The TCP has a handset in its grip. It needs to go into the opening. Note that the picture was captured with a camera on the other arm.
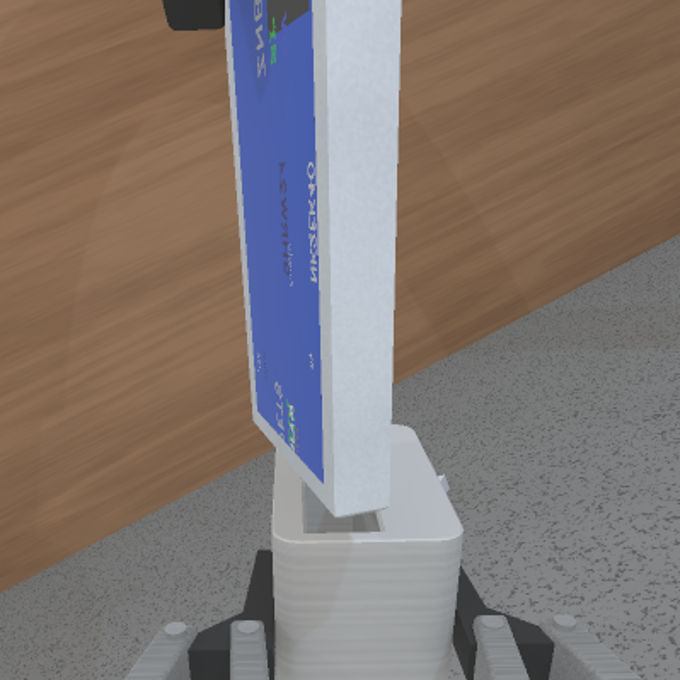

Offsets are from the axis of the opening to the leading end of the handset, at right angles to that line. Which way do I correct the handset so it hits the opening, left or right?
right
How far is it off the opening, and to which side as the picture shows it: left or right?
6 mm to the left
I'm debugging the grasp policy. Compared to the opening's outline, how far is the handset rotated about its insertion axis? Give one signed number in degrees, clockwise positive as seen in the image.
-17°
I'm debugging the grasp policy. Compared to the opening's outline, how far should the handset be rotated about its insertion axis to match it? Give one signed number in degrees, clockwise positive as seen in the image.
17°
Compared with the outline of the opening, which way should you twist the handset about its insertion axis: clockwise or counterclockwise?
Twist it clockwise.
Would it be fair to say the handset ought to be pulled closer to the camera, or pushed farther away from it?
pushed
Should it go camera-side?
No.
